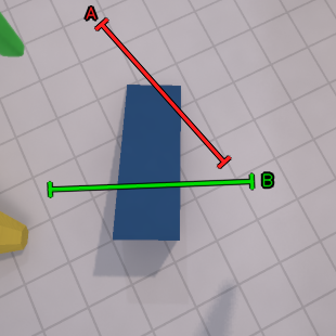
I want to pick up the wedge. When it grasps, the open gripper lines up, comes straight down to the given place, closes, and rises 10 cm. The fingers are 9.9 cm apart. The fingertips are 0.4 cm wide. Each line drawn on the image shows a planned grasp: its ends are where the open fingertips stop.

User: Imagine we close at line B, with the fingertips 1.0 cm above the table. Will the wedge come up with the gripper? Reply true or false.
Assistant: true
